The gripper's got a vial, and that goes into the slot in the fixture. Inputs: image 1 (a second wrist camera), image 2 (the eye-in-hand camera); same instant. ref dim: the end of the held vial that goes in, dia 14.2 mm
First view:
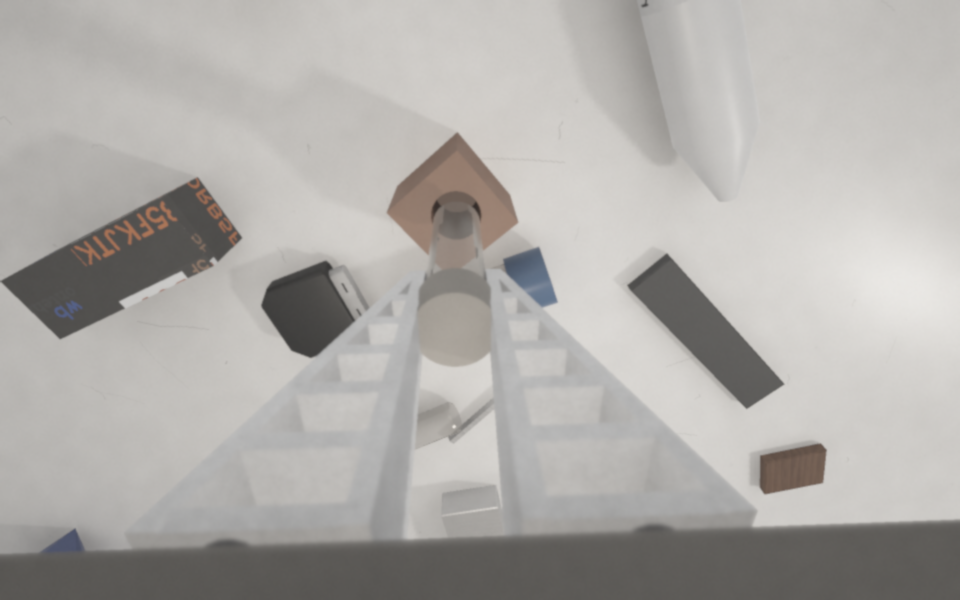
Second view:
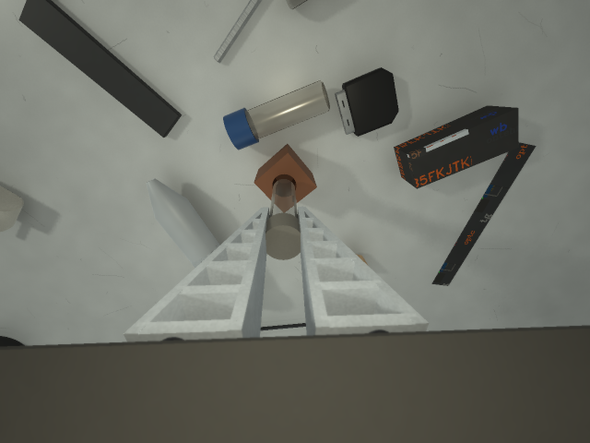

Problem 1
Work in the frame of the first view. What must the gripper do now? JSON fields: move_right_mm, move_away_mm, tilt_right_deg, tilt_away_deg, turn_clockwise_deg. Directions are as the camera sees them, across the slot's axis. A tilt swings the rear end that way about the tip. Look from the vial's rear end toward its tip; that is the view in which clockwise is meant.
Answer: {"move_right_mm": -0.2, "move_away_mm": -0.1, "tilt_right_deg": 0, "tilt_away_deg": 0, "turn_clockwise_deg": 0}
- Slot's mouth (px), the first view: [456, 215]
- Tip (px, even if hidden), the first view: [456, 222]
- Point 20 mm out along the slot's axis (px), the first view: [455, 239]
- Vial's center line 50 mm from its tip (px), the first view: [455, 300]
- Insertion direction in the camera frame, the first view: [-0.04, -0.47, 0.88]
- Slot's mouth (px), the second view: [284, 185]
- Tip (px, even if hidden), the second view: [283, 189]
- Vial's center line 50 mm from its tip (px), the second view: [283, 228]
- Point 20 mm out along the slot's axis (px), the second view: [284, 197]
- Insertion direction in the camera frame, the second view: [-0.04, -0.47, 0.88]
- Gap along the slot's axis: 6 mm
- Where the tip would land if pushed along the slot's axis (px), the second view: [284, 185]
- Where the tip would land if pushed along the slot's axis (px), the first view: [456, 216]
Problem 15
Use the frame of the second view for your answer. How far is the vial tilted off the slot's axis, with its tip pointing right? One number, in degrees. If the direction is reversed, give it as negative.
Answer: 0
